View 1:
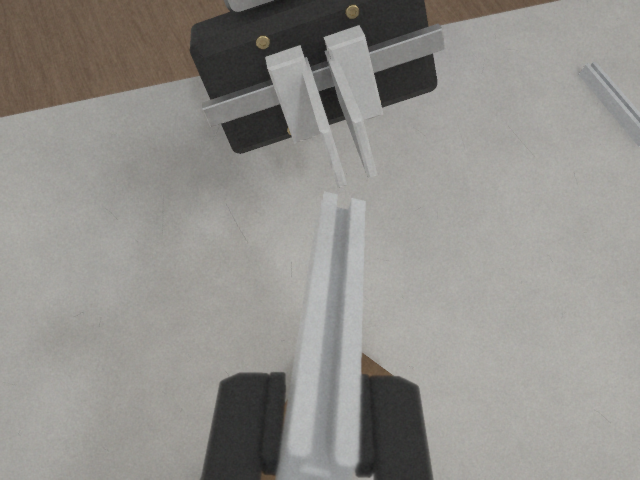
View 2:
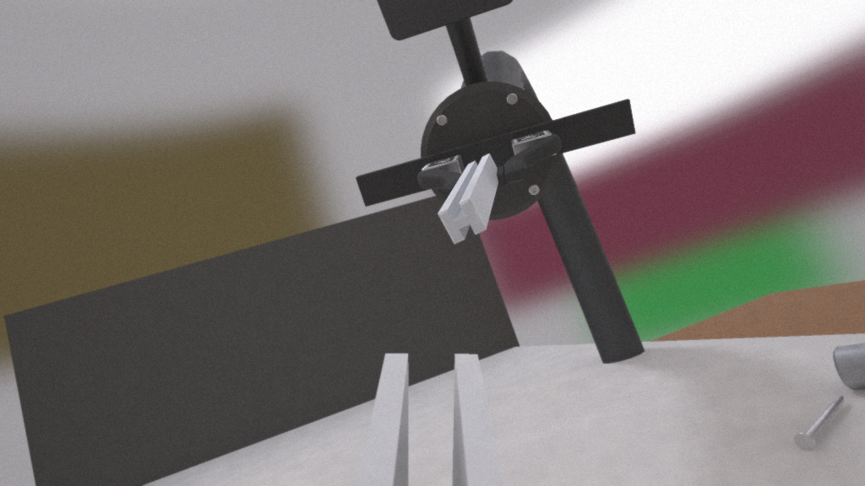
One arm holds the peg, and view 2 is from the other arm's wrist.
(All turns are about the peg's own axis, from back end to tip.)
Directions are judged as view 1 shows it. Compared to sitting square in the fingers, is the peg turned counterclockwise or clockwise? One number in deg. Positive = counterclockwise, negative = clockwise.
-12

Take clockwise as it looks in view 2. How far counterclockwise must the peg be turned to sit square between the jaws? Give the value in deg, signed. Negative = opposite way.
-12

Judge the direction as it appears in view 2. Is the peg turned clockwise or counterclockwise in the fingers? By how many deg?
12 degrees counterclockwise

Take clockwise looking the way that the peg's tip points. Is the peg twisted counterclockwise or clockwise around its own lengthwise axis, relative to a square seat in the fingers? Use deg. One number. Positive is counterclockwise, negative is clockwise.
-12
